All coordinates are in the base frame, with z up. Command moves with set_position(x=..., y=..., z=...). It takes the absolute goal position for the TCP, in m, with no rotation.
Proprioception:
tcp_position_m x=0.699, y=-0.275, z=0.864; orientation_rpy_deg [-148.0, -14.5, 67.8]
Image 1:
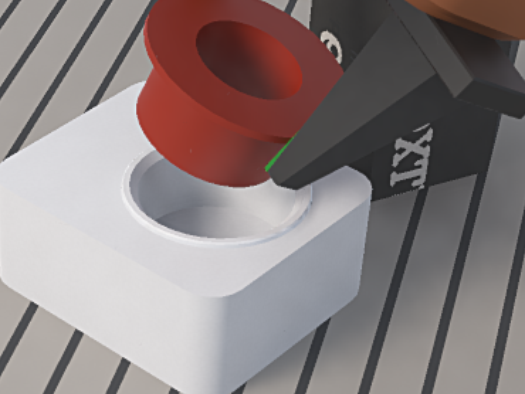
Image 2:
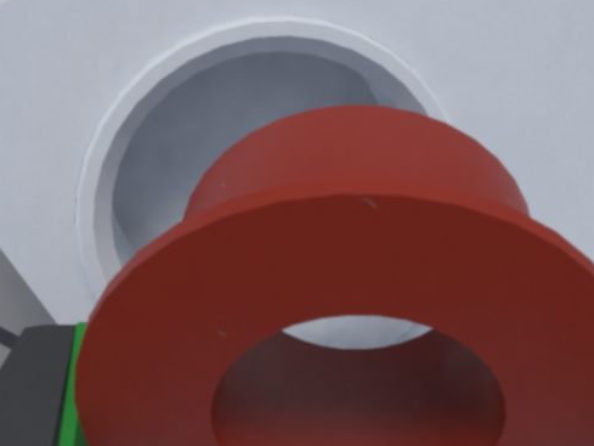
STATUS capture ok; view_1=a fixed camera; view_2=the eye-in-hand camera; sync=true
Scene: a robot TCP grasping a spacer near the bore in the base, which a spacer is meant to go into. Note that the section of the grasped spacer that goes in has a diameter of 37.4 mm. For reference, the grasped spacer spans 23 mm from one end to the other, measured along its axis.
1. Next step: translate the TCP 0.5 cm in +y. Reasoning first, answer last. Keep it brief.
Now at x=0.699, y=-0.275, z=0.864
Move by x=0.000, y=0.005, z=0.000
x: 0.699 + 0.000 = 0.699
y: -0.275 + 0.005 = -0.270
z: 0.864 + 0.000 = 0.864
=> set_position(x=0.699, y=-0.270, z=0.864)
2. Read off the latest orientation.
[-148.0, -14.5, 67.8]
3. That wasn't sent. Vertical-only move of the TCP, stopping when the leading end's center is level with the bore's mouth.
set_position(x=0.699, y=-0.275, z=0.852)
